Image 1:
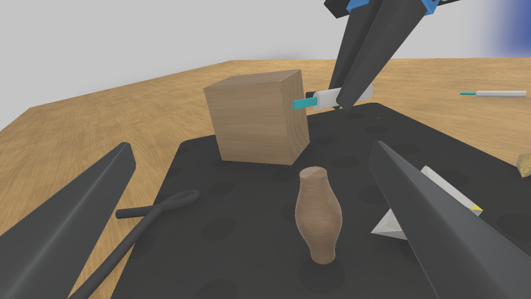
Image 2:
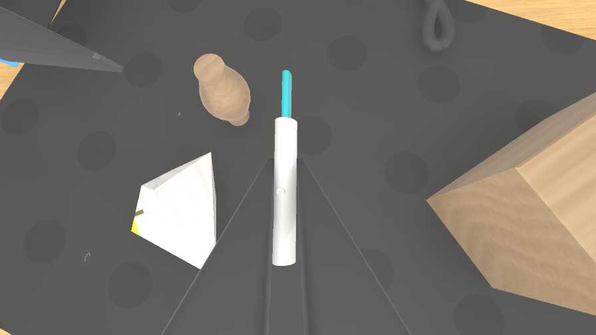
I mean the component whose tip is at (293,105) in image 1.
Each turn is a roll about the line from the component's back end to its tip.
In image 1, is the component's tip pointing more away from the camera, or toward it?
toward
